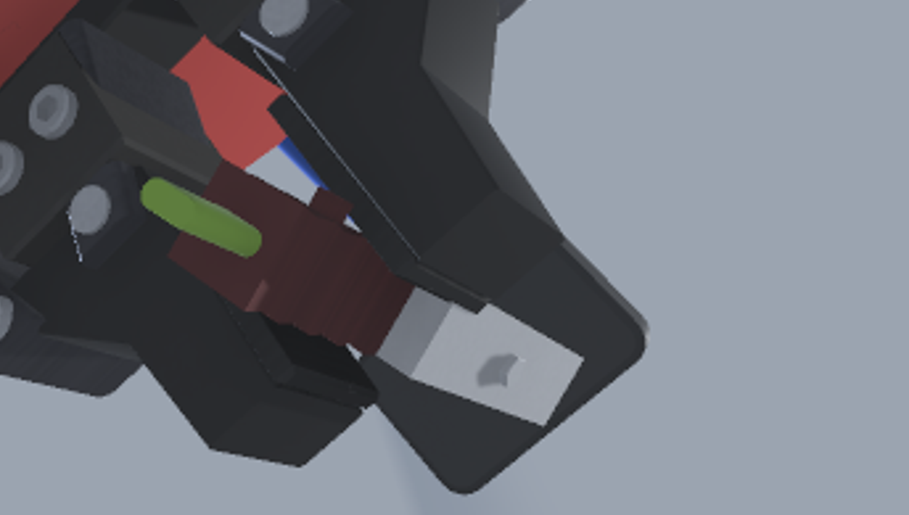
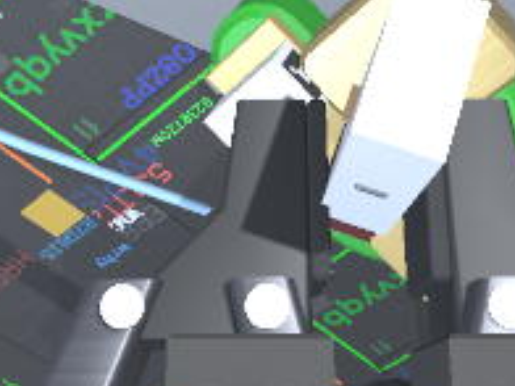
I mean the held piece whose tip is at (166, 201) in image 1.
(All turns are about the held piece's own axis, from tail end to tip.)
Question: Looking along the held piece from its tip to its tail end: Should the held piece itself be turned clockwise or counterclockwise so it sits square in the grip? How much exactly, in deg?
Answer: 20° clockwise
